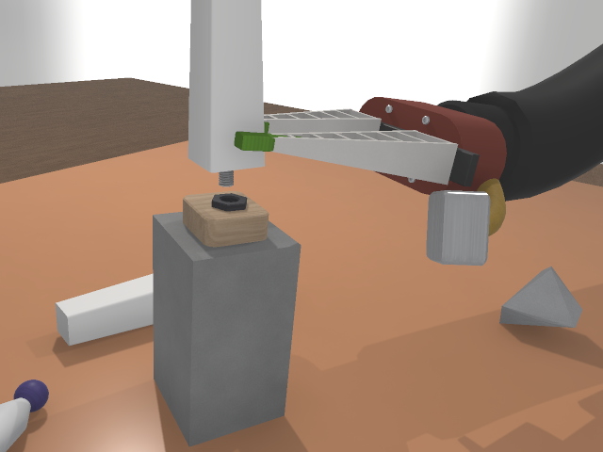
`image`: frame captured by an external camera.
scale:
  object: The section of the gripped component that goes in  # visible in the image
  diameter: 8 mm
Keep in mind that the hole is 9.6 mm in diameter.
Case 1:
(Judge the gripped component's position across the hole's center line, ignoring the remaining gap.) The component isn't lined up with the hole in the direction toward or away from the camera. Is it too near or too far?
Too near
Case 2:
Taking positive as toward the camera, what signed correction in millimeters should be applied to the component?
-12 mm
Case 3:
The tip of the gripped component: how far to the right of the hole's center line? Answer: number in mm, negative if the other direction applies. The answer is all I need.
-2
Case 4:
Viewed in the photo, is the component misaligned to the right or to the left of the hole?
Left
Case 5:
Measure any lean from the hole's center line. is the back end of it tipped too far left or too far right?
left
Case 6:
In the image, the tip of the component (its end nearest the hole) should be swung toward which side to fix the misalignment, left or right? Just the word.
left
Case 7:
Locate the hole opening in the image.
x=229, y=198
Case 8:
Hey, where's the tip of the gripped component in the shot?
x=226, y=184
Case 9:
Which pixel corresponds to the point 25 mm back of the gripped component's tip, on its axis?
x=226, y=137
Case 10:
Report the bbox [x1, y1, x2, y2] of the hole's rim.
[220, 196, 238, 201]
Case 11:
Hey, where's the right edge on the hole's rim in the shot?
x=238, y=199
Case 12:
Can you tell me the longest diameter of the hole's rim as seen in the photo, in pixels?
18
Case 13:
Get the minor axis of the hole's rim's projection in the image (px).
6
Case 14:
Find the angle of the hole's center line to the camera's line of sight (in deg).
71
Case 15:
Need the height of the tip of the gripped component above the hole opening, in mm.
12
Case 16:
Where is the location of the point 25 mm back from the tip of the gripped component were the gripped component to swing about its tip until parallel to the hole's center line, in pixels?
x=228, y=137
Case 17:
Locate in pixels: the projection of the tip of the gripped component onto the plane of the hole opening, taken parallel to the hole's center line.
x=225, y=205
